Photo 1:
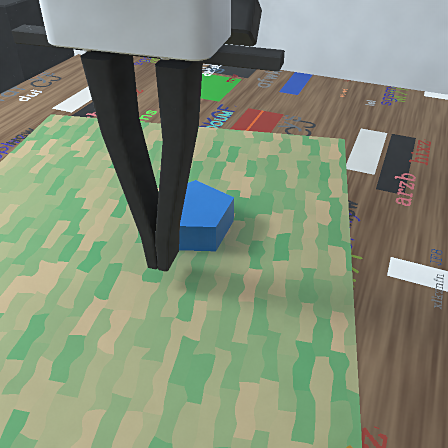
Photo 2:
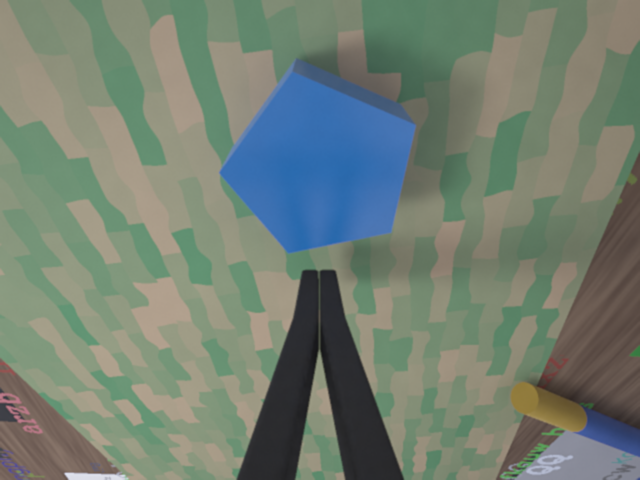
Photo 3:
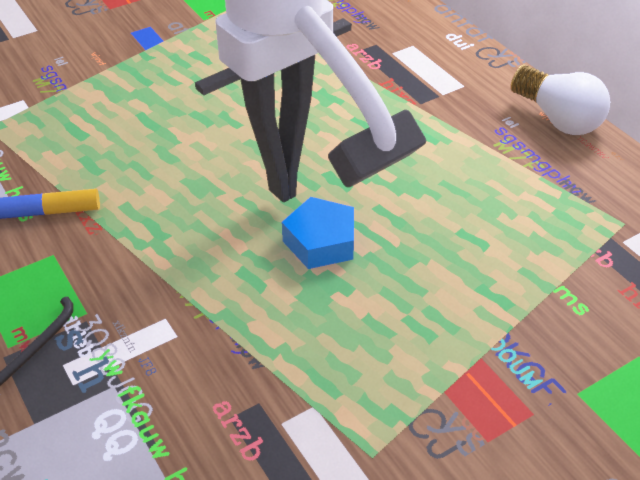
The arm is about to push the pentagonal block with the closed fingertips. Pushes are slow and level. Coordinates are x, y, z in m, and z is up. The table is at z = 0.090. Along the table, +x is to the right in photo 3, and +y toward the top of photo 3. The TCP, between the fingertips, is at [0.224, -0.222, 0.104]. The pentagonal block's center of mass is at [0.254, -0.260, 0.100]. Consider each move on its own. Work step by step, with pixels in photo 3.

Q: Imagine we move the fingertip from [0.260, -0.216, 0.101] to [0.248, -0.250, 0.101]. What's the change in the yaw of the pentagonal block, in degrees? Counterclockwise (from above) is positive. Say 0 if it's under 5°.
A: Center of mass: [321, 232]
Path: [330, 190] to [313, 221]
Looking along the push, its line passes 0.009 m right of the center of mass.
Pushing on the right turns it counterclockwise.
Answer: 16

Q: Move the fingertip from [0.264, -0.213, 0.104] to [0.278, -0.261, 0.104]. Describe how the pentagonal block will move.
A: Center of mass: [321, 232]
Path: [334, 184] to [354, 229]
Looking along the push, its line passes 0.023 m left of the center of mass.
Pushing on the left turns it clockwise.
Answer: It slides, and turns clockwise by about 40° (seen from above).

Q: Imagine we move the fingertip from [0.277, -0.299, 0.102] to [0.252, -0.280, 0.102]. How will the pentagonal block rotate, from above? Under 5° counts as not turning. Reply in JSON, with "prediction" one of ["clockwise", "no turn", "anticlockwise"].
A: Center of mass: [321, 232]
Path: [354, 269] to [318, 249]
Looking along the push, its line passes 0.017 m left of the center of mass.
Pushing on the left turns it clockwise.
Answer: {"prediction": "clockwise"}

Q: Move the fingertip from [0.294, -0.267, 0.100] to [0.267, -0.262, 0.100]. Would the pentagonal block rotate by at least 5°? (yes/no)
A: Center of mass: [321, 232]
Path: [377, 238] to [340, 234]
The line of the push goes through the center of mass.
That leaves almost no lever to turn it.
Answer: no

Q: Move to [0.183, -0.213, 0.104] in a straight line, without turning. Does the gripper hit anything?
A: Path of the gripper's tip: [282, 192] to [228, 184]
Height above the table: 0.014 m to 0.014 m
Nothing is in the way.
Answer: No

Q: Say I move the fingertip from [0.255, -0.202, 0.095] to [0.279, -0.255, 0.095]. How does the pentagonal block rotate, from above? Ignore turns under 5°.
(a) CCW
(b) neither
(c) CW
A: Center of mass: [321, 232]
Path: [322, 183] to [355, 232]
Looking along the push, its line passes 0.025 m left of the center of mass.
Pushing on the left turns it clockwise.
Answer: c
